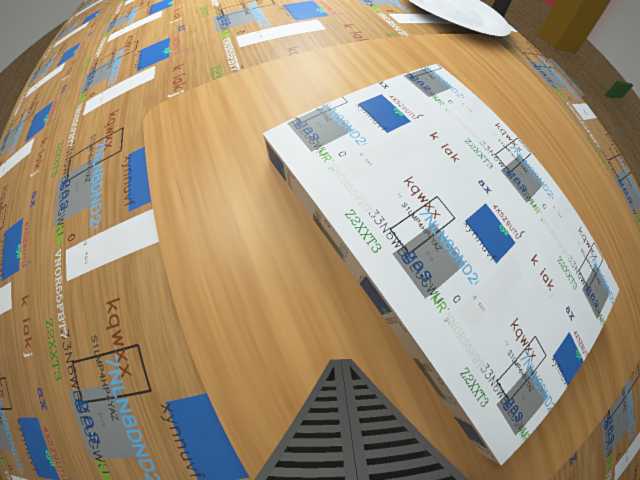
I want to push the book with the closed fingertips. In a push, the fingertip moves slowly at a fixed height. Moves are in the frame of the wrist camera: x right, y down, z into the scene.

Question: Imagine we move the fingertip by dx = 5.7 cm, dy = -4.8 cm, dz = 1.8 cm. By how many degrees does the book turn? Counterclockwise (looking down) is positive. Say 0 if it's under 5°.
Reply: 0

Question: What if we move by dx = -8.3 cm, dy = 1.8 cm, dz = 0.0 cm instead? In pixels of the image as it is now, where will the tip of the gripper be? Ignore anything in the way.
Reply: (168, 393)

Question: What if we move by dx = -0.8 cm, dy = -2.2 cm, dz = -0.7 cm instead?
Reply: (322, 332)

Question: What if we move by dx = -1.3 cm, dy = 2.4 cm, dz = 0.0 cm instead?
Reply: (309, 417)

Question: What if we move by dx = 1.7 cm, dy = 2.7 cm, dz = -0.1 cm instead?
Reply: (375, 422)
